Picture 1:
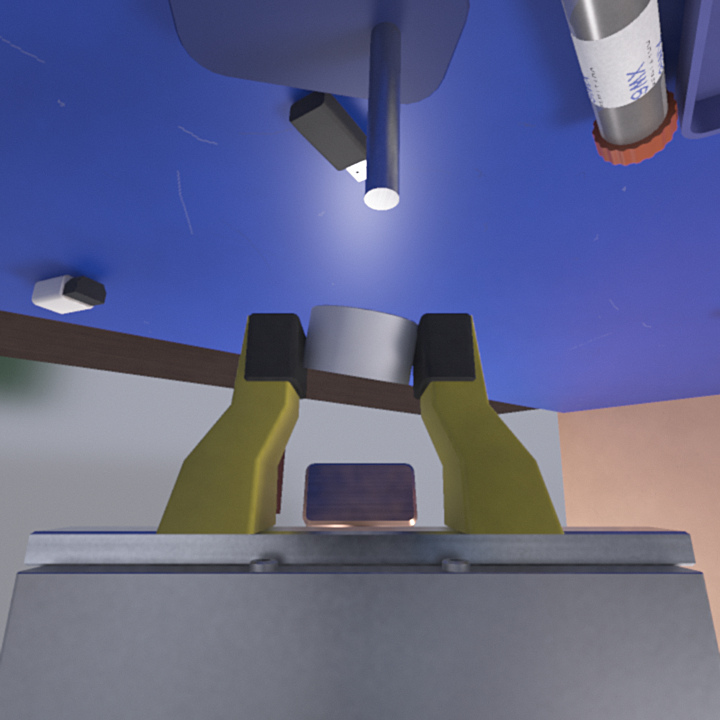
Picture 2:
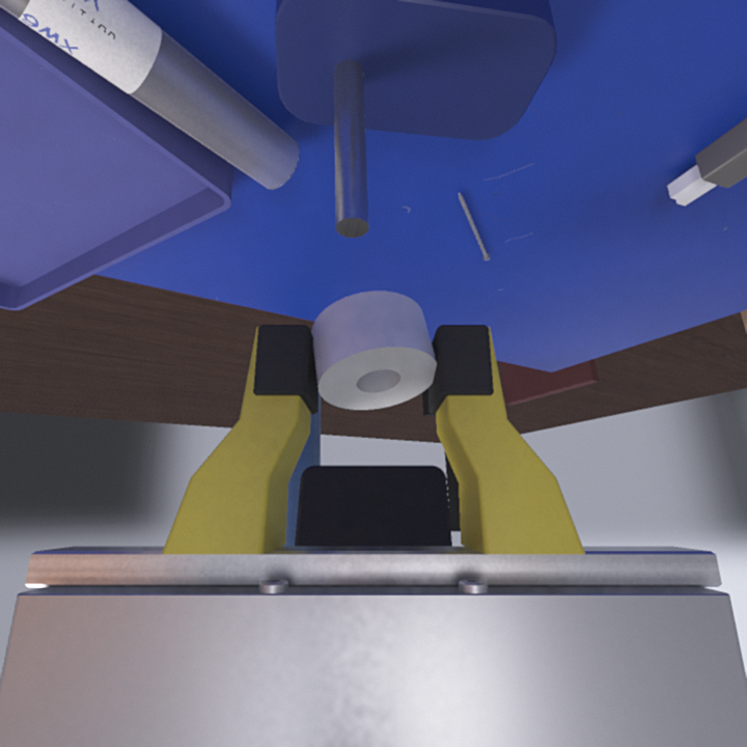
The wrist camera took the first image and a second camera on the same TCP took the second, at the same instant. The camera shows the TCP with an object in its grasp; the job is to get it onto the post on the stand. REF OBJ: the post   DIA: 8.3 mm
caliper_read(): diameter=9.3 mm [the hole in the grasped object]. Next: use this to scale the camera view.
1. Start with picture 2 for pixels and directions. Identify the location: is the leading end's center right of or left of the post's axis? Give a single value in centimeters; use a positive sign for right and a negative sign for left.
+0.30
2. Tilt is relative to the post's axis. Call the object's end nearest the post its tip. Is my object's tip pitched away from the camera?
Yes.
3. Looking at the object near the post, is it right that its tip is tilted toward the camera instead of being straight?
No
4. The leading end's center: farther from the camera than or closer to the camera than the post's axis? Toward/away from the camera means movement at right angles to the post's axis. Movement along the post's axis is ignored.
Closer
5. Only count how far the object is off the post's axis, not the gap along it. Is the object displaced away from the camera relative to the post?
No
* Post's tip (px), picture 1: (381,199)
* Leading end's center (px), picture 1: (365,316)
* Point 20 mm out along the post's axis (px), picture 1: (379,275)
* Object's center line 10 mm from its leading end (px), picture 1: (358,359)
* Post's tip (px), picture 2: (352,228)
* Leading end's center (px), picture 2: (368,328)
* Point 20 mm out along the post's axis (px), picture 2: (354,301)
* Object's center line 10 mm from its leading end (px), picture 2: (375,366)
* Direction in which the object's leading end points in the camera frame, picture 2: [-0.16, -0.85, 0.50]
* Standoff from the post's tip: 2.85 cm
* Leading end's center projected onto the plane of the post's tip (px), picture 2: (364,218)
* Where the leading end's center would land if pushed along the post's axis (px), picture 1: (368,208)
